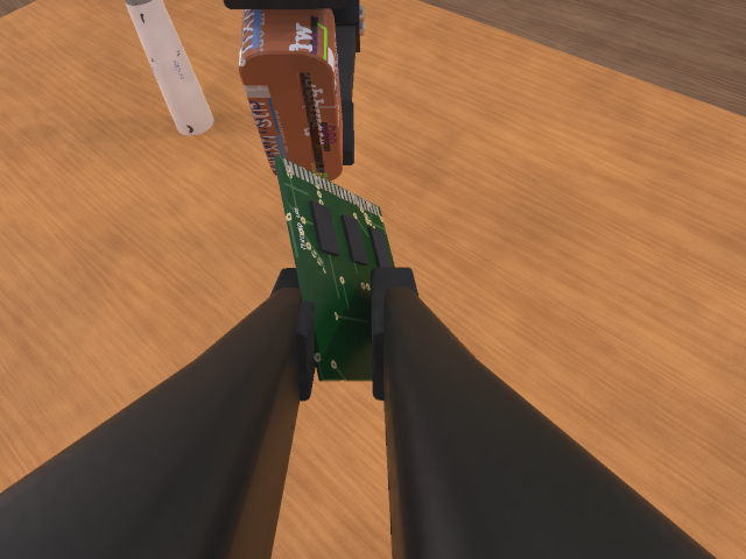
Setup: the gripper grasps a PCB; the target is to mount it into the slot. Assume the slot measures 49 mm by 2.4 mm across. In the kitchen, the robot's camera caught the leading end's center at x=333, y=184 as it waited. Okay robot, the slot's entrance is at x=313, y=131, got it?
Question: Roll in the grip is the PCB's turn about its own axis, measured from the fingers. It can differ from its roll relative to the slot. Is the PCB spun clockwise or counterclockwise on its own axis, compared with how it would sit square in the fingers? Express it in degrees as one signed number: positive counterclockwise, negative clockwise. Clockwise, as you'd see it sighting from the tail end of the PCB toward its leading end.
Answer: 31

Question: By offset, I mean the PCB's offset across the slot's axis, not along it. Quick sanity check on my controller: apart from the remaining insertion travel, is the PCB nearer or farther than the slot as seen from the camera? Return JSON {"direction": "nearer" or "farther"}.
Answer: {"direction": "farther"}

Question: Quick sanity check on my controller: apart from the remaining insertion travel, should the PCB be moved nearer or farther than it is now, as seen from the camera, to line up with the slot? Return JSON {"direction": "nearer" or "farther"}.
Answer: {"direction": "nearer"}

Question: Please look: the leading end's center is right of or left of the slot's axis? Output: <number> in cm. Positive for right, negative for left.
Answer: 0.5

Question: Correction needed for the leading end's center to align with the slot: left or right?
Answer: left

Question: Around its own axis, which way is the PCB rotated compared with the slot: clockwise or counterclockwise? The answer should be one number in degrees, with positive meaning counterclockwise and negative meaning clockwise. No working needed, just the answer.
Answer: 31

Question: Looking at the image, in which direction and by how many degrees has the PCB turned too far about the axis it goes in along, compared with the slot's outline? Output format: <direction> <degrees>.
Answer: counterclockwise 31

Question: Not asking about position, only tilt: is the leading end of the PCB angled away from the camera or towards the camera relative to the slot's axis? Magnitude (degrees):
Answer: away, 1°

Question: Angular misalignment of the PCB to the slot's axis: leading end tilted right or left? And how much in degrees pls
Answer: left, 12°

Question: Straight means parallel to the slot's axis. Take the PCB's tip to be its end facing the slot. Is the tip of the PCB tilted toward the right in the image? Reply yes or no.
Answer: no
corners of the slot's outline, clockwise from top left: x=298, y=74, x=309, y=73, x=324, y=174, x=317, y=174
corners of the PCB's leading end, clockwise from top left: x=274, y=157, x=279, y=154, x=378, y=206, x=374, y=208
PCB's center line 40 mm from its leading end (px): x=366, y=325
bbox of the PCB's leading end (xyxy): [274, 154, 378, 208]
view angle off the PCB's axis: 63°
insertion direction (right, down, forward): [-0.01, -0.95, 0.30]
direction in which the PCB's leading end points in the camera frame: [-0.23, -0.93, 0.29]

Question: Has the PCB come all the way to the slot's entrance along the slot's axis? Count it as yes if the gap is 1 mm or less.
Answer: no
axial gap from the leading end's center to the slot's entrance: 1.4 cm
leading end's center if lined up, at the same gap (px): x=312, y=177
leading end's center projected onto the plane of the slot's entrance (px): x=333, y=140
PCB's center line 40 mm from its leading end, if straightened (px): x=331, y=329
